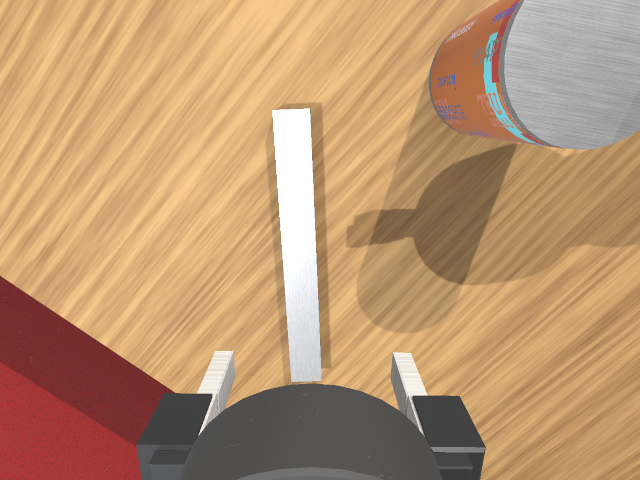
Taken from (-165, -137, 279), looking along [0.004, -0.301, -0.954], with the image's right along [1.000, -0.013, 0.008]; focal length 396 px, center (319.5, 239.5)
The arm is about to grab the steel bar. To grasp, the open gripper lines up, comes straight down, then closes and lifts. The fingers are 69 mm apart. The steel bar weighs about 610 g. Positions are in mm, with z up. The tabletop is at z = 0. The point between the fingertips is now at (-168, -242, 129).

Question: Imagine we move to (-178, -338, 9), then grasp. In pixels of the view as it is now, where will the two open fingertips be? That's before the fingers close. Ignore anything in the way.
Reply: (262, 376) and (347, 377)

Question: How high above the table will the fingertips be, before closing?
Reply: 9 mm

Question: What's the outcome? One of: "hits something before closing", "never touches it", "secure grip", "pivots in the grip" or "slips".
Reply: pivots in the grip

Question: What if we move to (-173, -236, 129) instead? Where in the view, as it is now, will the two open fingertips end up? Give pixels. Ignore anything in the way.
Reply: (223, 351) and (381, 353)

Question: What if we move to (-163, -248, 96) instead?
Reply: (257, 335) and (388, 336)
